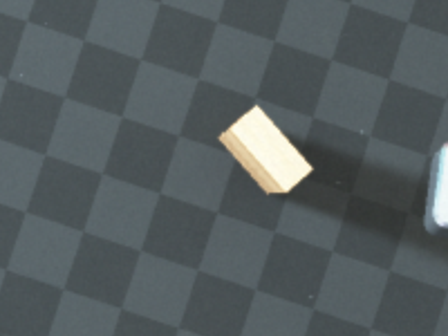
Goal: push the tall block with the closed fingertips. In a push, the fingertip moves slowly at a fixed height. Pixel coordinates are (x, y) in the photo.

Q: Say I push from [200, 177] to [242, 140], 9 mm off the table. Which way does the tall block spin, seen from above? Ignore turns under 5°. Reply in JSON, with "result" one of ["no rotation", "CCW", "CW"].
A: {"result": "CW"}
